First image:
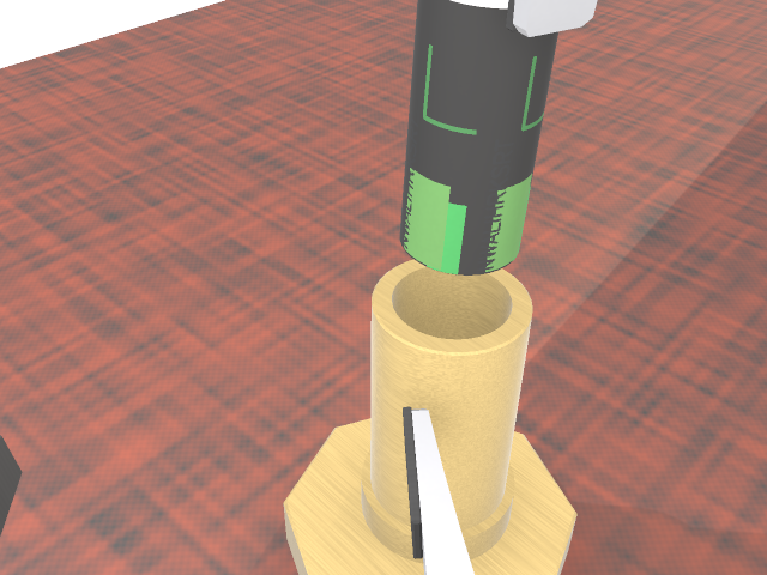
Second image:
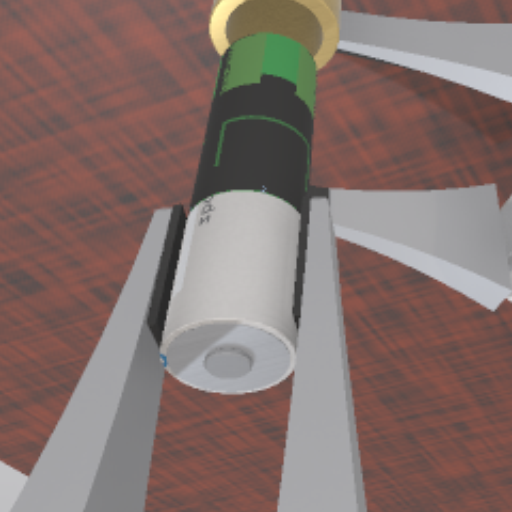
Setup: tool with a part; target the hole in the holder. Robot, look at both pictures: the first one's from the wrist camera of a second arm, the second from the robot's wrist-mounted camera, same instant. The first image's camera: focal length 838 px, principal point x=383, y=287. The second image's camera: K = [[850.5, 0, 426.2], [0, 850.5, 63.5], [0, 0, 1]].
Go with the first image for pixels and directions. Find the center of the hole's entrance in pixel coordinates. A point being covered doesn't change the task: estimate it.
x=451, y=299

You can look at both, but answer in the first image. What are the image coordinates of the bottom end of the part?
x=459, y=241

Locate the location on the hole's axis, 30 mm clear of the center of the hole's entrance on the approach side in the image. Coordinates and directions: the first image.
x=463, y=155

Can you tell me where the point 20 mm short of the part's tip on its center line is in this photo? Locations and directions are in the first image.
x=472, y=138

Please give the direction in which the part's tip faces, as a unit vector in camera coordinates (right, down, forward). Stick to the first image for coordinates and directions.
[-0.05, 0.80, 0.60]

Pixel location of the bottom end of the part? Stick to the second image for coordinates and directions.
x=268, y=70

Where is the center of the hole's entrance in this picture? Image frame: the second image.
x=274, y=34

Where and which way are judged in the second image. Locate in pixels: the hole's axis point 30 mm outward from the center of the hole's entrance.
x=261, y=128

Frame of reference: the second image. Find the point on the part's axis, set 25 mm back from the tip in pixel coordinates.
x=257, y=152

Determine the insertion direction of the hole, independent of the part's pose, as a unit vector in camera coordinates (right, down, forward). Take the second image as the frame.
[-0.04, -0.66, 0.75]

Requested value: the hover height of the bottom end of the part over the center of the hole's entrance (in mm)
12.9

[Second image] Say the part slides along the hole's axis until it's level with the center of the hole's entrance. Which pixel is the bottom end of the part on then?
x=274, y=32

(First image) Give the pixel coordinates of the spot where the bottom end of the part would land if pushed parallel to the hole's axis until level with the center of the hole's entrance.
x=454, y=299

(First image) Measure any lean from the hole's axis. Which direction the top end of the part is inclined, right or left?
It is inclined to the right.

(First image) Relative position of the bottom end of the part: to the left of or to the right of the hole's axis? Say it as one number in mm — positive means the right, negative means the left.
0.5

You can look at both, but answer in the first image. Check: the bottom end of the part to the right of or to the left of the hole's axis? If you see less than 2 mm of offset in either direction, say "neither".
neither
